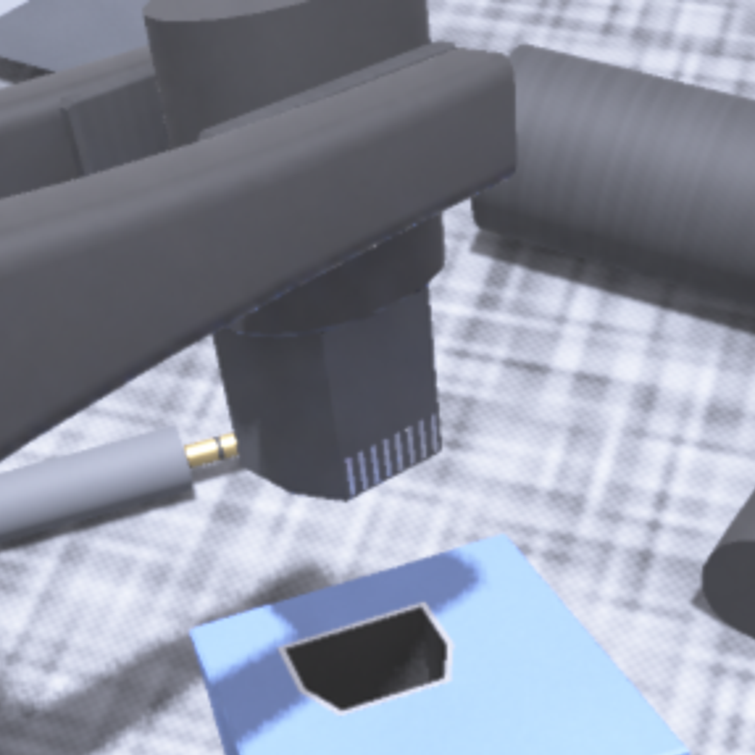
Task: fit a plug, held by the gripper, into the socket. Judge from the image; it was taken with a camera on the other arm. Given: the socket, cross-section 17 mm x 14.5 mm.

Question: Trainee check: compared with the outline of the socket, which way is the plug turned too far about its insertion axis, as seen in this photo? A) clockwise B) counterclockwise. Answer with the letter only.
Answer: B

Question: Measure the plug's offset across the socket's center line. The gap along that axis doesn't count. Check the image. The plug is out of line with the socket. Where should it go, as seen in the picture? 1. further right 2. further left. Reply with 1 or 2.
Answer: 2

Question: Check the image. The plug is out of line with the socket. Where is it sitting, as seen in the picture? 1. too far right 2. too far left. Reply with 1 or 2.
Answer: 1

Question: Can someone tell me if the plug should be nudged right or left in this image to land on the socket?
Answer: It should be nudged left.
